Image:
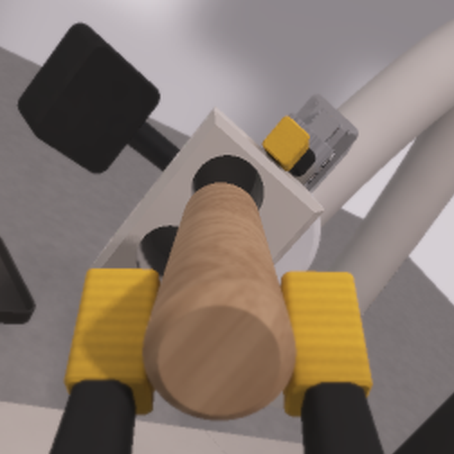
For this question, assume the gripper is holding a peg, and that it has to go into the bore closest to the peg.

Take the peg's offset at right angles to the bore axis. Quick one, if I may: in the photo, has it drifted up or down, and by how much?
Down, 2.7 mm
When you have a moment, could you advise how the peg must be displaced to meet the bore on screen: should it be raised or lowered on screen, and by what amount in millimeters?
Raised, 2.7 mm
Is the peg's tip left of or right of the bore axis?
left
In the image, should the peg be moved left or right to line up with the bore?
Right
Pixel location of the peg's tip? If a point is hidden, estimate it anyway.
(221, 220)
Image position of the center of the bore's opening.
(227, 193)
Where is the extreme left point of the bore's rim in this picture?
(190, 193)
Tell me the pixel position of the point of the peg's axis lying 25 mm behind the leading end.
(220, 247)
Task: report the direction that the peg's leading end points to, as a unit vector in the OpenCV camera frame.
[-0.02, -0.38, 0.92]
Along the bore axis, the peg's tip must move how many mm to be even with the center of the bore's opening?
Unclear when looking along the axis: roughly 8 to 24 mm. A side view would help.
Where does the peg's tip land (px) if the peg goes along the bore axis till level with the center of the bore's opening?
(220, 203)
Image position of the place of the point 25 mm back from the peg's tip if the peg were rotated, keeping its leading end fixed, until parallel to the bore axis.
(222, 247)
